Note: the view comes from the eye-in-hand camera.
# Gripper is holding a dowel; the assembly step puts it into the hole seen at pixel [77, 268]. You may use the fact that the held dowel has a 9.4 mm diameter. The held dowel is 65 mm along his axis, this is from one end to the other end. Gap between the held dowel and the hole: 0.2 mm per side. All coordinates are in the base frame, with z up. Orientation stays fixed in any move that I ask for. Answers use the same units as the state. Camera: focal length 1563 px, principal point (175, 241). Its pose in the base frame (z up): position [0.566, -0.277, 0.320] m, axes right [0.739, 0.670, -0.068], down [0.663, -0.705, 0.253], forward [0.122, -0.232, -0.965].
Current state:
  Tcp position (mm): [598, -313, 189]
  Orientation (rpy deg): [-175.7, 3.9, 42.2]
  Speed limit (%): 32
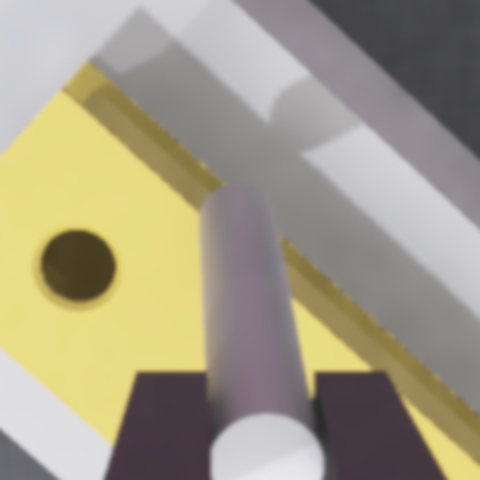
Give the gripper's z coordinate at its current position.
189 mm
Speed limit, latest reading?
32%
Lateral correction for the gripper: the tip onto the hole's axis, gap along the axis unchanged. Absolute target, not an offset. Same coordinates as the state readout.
[588, -332, 189]
